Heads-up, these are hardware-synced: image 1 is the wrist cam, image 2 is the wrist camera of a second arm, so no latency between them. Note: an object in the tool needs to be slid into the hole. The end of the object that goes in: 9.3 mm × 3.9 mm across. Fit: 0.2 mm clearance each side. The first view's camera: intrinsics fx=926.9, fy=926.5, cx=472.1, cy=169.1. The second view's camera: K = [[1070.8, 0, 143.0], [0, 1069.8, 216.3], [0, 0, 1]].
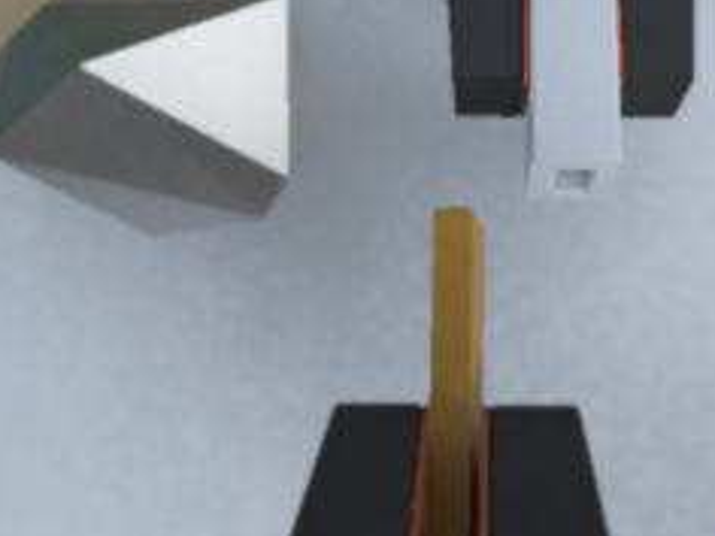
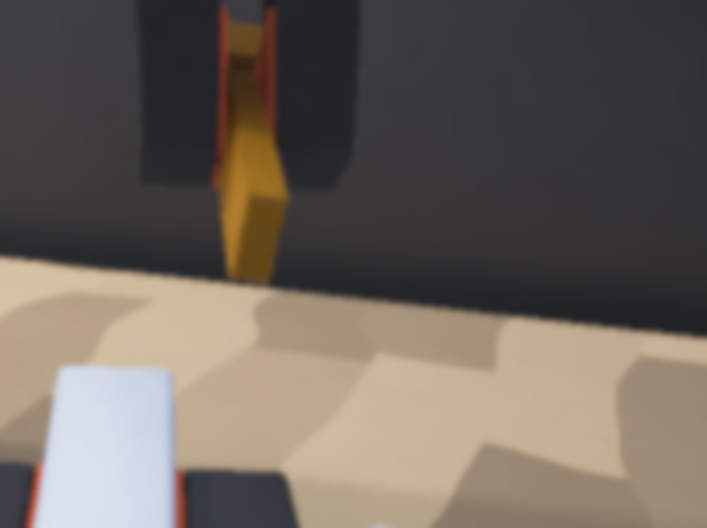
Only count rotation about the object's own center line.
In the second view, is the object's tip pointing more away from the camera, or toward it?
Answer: toward

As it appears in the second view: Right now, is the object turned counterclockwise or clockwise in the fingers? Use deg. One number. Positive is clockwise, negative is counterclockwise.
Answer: 7

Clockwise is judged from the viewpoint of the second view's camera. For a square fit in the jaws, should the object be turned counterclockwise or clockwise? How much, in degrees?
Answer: counterclockwise, 7°
